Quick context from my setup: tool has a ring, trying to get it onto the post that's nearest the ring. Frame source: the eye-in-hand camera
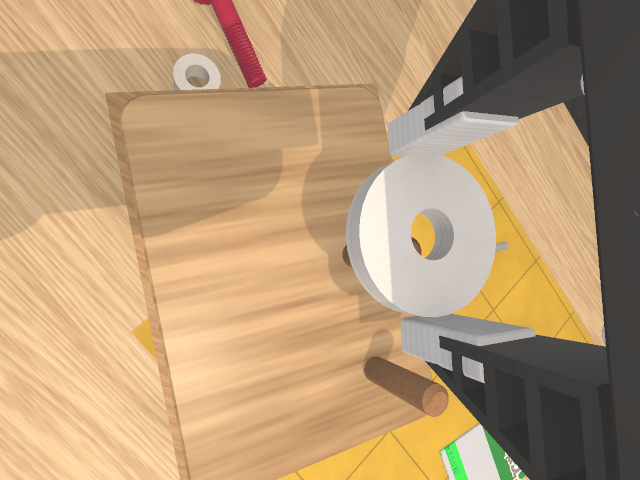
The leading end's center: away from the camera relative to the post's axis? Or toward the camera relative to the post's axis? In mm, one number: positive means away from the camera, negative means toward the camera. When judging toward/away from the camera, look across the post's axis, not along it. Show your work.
Leading end at (415, 236), post at (411, 251)
Gap along the axis ≈ 4.9 mm
Pushed straight on, it lands at (406, 237)
Its miss has a component of 4.1 px toward the camera
Scale that way ≈ 2.62 px/mm
Offset = 4.1 / 2.62 = 1.6 mm
Answer: -1.6
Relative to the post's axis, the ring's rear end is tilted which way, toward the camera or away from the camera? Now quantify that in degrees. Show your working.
Leading end at (415, 236)
10 mm back along its center line: (435, 233)
If it were straight, that would be at (435, 233)
The difference has a component of 0.1 px away from the camera
At about 2.86 px/mm, that's 0.1 / 2.86 = 0.0 mm
Its rear end leans asin(0.0 / 10) = 0° that way
Answer: 0°
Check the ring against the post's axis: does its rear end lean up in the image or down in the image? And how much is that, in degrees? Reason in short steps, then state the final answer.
Leading end at (415, 236)
10 mm back along its center line: (435, 233)
If it were straight, that would be at (435, 233)
The difference has a component of 0.0 px down in the image
At about 3.48 px/mm, that's 0.0 / 3.48 = 0.0 mm
Its rear end leans asin(0.0 / 10) = 0° that way
Answer: 0°
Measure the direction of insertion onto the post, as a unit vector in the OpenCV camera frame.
[-0.36, 0.06, 0.93]
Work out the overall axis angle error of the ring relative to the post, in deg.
0°
